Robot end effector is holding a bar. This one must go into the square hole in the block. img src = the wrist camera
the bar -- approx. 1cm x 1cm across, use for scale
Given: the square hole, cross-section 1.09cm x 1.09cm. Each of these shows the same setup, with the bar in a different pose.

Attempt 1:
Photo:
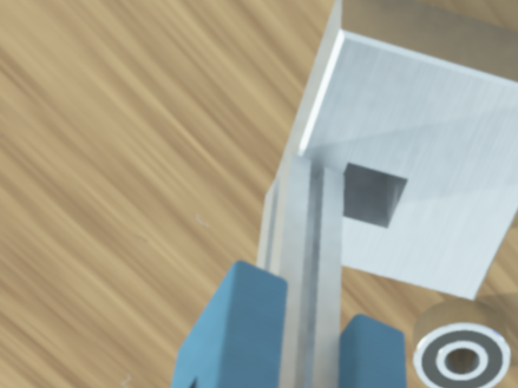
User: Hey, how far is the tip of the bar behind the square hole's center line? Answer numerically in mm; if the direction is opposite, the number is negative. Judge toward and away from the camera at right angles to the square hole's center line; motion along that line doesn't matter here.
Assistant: -1.7

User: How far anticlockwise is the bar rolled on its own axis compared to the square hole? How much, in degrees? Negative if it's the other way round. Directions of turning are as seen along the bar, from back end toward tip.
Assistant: -10.0

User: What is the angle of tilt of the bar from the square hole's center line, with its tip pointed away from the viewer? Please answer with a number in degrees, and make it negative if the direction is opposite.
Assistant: 0.0

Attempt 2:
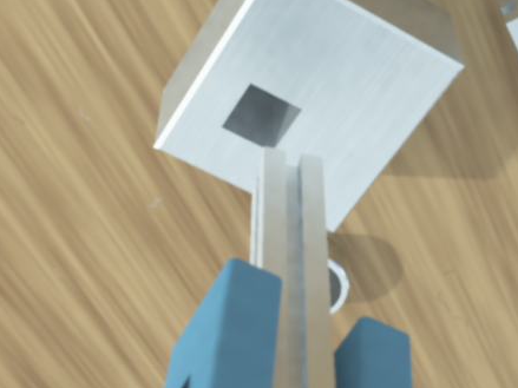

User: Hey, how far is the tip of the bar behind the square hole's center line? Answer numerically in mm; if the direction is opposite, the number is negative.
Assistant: -0.3

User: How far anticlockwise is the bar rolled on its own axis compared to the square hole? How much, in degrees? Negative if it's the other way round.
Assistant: 18.5

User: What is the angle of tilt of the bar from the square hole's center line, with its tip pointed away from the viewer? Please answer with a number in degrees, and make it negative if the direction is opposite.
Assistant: 0.0

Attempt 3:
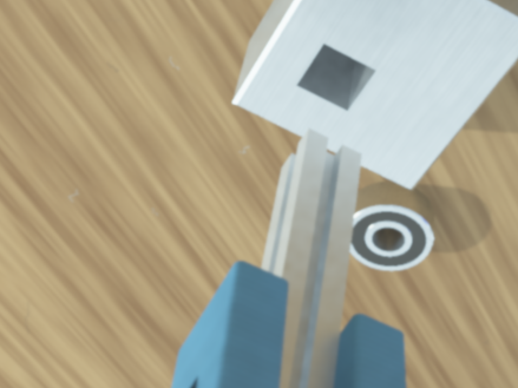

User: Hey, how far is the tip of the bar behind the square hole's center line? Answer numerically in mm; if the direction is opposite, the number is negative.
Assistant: 0.2

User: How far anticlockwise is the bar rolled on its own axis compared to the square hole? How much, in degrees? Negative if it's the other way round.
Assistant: 0.0

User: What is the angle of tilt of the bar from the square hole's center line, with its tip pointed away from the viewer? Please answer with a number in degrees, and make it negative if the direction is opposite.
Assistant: 0.3

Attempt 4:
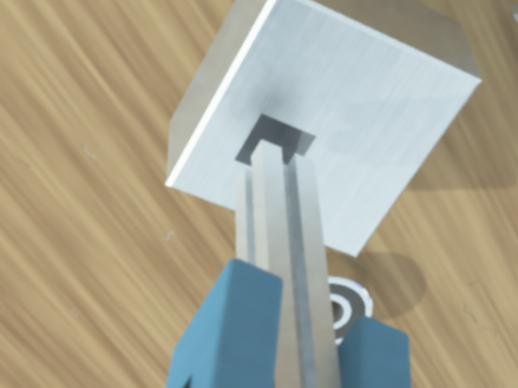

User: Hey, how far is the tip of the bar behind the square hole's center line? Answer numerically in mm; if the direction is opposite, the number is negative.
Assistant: -1.5

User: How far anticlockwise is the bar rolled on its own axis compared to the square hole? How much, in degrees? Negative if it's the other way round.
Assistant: 0.0

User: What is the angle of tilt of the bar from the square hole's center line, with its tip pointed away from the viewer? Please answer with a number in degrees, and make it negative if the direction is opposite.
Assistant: 0.0

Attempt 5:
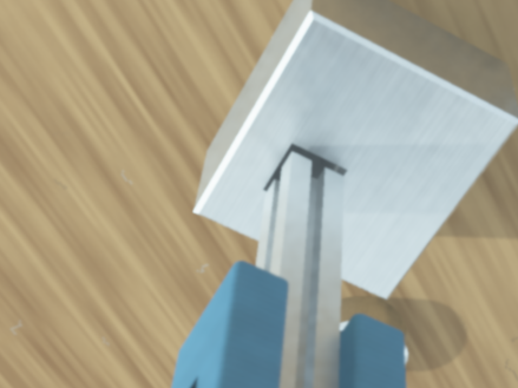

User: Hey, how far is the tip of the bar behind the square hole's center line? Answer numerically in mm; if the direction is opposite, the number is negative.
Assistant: 0.0

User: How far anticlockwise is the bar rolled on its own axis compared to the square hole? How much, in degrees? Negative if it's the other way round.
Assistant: 0.0

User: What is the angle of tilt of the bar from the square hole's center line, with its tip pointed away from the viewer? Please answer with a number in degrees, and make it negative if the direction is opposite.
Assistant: 0.0

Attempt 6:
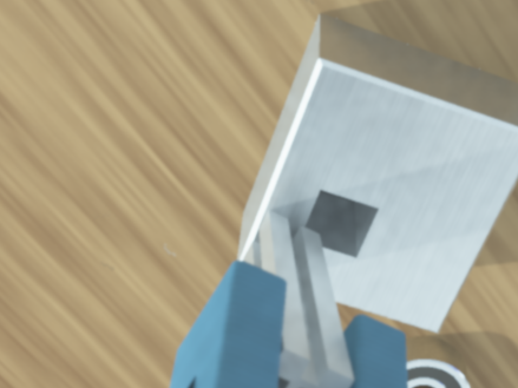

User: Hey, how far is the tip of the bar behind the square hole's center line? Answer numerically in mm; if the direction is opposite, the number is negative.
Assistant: 3.9

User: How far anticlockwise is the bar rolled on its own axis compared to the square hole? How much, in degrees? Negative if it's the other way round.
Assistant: -8.5

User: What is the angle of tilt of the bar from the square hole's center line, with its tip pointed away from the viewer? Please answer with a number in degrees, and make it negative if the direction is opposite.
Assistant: 12.6
